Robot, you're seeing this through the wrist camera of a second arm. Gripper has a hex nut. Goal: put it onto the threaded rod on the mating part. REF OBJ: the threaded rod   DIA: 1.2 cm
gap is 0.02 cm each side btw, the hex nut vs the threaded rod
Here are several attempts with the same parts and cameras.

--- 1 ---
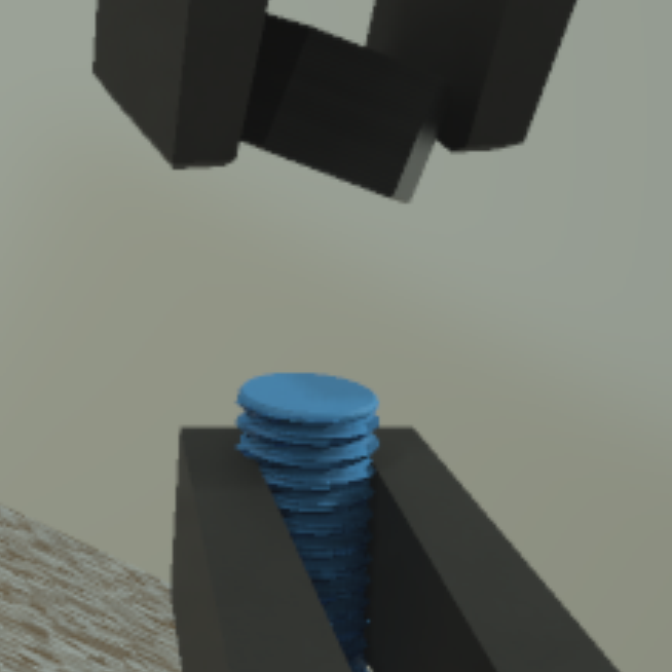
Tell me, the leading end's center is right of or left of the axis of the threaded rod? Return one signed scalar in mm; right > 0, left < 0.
-2.1

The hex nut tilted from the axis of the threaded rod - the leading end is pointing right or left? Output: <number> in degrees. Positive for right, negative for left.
-20

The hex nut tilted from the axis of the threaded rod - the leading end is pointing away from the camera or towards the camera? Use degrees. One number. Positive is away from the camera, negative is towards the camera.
-9
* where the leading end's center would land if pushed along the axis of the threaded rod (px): (282, 390)

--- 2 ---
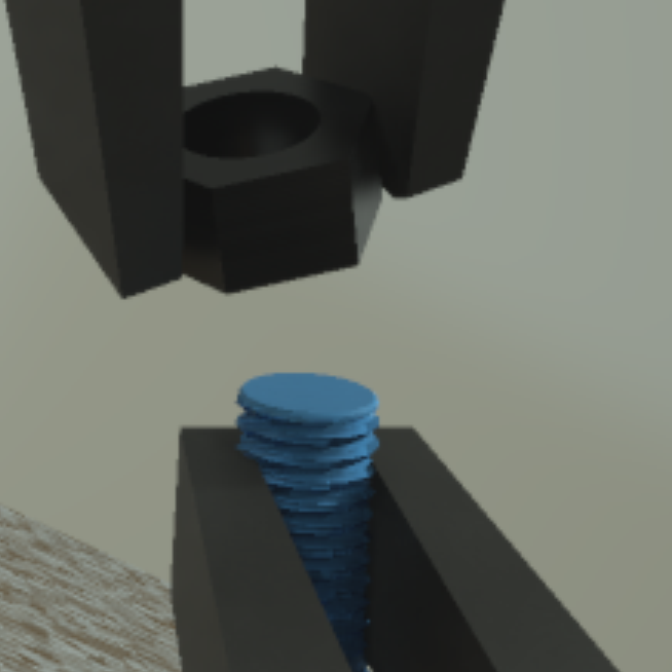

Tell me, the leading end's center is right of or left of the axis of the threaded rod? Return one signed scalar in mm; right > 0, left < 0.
-4.5

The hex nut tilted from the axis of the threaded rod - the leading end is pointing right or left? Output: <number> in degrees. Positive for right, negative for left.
7

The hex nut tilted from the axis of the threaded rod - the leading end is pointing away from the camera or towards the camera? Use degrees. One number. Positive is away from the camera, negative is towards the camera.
19
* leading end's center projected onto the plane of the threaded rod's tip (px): (254, 373)

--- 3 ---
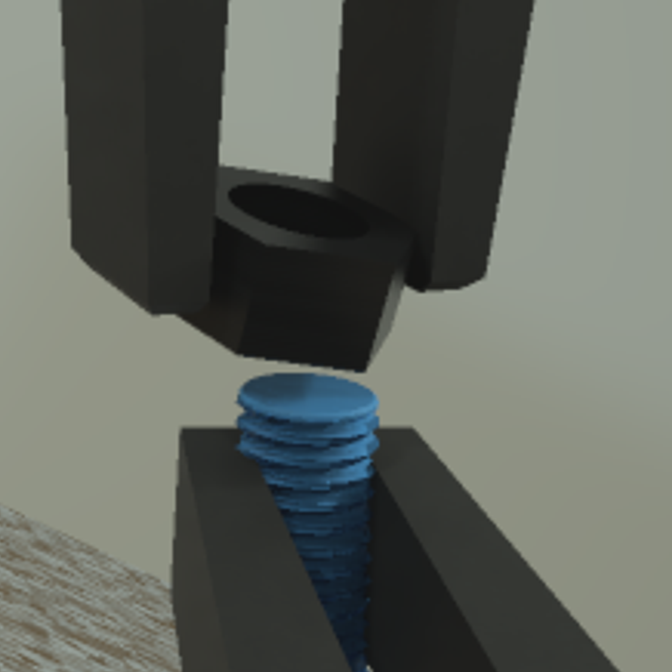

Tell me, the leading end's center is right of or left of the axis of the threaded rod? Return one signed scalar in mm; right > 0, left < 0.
-3.4

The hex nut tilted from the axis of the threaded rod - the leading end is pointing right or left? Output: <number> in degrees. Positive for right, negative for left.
-12

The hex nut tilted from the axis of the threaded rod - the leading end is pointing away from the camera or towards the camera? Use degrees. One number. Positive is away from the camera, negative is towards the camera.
7
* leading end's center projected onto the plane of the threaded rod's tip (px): (268, 369)

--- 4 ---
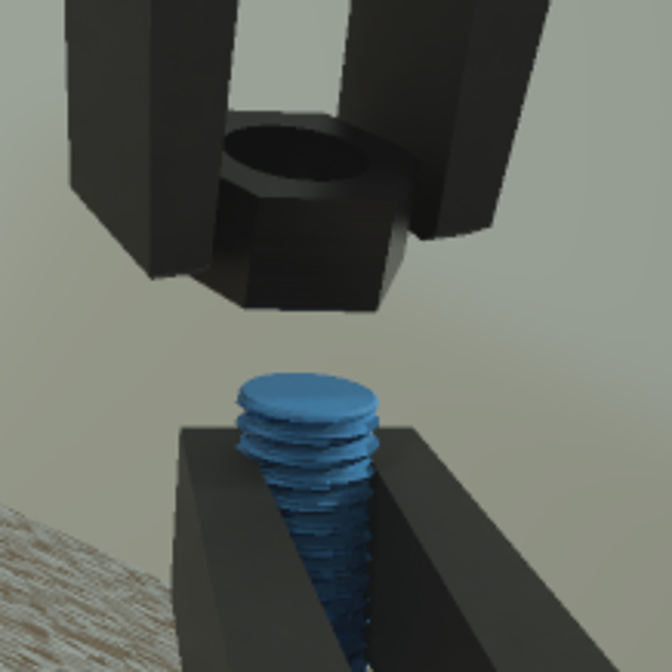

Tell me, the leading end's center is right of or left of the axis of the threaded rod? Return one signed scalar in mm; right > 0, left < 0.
-2.8

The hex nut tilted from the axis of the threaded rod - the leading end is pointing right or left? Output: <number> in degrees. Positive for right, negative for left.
-6

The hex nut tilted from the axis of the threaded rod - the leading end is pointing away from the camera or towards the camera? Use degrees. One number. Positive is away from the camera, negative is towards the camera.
12
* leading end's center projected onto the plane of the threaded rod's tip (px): (275, 374)

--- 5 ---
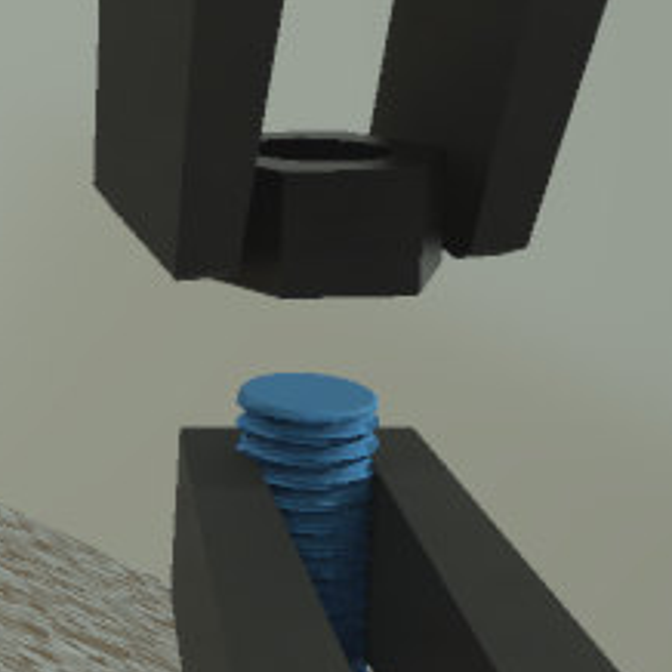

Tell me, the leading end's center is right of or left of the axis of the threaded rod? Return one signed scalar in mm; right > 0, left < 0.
0.0

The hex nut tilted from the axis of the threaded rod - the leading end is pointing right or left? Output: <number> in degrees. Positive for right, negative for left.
0

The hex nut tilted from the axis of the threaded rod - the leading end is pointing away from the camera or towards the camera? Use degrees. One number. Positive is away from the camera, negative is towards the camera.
0
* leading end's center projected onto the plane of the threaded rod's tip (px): (307, 391)
